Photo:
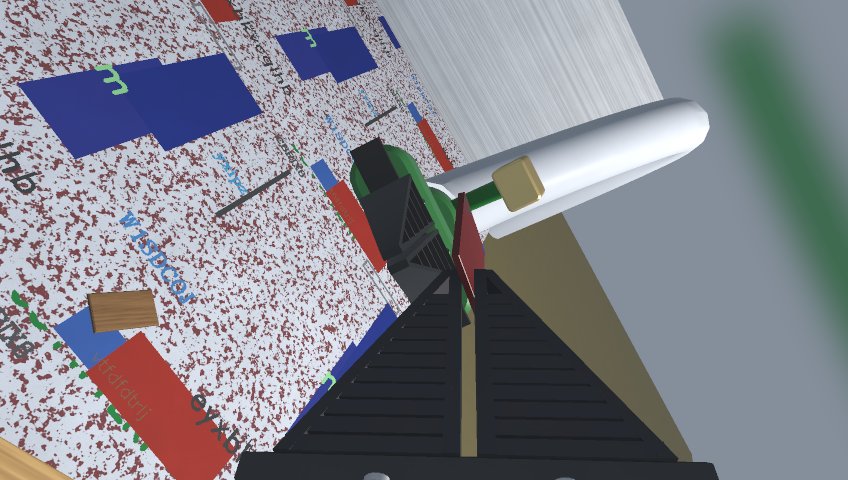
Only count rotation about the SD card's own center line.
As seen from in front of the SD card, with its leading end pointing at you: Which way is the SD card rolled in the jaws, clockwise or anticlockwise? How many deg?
16° clockwise

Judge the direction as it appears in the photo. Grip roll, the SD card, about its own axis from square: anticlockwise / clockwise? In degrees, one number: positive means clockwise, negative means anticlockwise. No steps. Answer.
-16

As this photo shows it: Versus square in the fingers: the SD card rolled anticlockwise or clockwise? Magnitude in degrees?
16° anticlockwise

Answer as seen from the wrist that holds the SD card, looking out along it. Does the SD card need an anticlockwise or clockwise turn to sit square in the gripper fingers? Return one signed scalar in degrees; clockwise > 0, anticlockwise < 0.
16
